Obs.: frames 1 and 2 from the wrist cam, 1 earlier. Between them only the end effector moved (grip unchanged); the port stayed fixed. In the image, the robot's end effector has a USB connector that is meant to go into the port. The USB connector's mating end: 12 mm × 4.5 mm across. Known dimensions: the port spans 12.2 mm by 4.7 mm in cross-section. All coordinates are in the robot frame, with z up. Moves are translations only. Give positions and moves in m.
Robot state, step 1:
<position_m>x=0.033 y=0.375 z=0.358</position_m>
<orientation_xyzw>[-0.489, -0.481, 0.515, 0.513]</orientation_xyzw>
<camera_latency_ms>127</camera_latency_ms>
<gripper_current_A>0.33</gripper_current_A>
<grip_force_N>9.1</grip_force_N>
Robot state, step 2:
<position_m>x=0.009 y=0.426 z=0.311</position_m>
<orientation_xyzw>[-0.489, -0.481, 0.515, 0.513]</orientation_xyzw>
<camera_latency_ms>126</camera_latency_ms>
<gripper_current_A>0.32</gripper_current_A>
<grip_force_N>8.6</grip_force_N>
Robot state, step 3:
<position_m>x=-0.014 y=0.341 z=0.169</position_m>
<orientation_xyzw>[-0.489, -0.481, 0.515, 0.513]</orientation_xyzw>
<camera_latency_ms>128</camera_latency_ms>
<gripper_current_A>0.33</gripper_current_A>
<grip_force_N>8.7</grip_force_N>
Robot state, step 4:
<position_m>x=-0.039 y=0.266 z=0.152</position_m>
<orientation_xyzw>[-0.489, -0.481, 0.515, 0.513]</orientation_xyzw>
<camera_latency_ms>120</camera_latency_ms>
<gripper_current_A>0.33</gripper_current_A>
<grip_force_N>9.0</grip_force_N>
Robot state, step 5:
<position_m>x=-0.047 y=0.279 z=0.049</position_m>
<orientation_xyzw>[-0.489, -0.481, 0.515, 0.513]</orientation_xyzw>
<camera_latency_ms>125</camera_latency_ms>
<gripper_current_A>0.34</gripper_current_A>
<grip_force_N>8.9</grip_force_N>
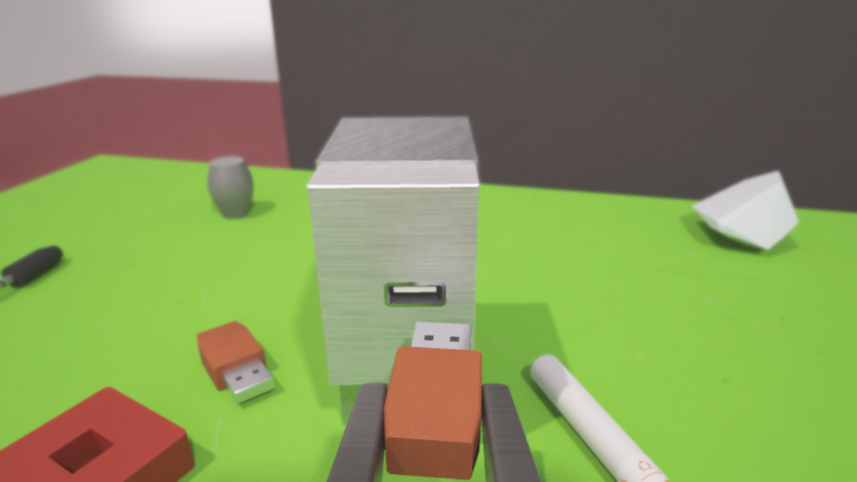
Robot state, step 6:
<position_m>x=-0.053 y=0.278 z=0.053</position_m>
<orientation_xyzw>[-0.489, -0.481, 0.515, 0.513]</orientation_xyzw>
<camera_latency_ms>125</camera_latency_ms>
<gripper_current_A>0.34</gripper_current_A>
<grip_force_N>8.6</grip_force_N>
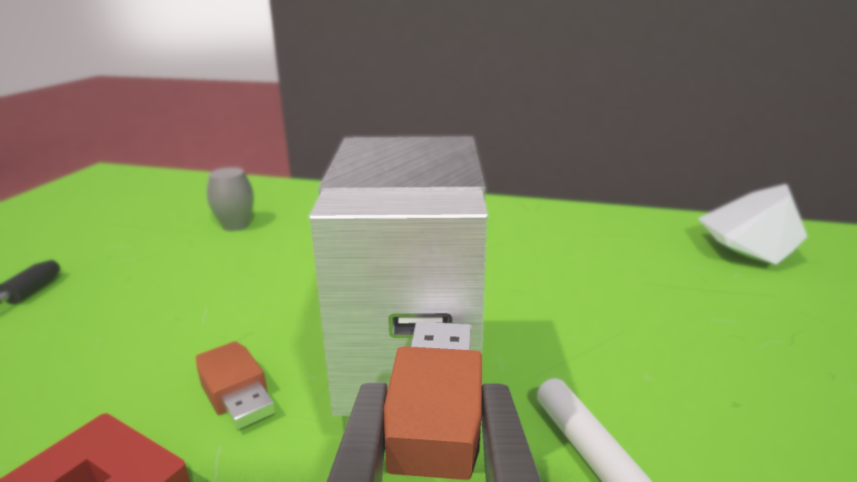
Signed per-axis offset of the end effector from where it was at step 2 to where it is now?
x=-0.062 y=-0.148 z=-0.258
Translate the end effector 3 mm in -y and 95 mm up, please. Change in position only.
x=0.000 y=-0.003 z=0.095
